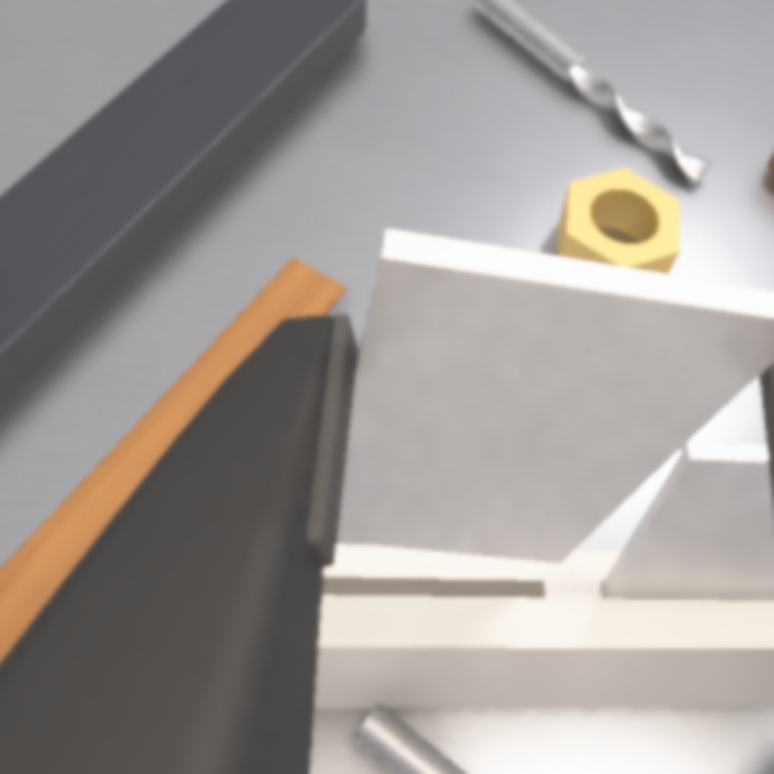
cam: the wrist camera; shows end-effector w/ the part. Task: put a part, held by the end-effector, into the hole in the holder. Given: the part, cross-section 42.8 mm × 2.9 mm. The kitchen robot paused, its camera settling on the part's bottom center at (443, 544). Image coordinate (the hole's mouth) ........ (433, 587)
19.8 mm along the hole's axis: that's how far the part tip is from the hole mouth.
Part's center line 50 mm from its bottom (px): (502, 448)
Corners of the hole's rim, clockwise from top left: (317, 575), (544, 579), (545, 598), (316, 595)
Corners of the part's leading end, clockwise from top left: (321, 524), (560, 548), (560, 564), (319, 541)
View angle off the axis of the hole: 21.5°
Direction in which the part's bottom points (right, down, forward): [-0.26, 0.38, 0.89]
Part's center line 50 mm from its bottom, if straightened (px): (478, 400)
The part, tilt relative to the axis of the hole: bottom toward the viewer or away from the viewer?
Away
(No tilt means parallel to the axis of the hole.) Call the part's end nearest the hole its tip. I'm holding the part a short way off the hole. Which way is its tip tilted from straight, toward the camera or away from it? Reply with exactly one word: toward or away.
away
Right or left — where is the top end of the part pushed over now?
It is pushed over to the right.
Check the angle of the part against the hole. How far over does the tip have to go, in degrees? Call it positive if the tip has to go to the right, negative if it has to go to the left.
+5.5°
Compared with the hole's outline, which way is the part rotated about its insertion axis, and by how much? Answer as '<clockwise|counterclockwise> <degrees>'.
clockwise 3.2
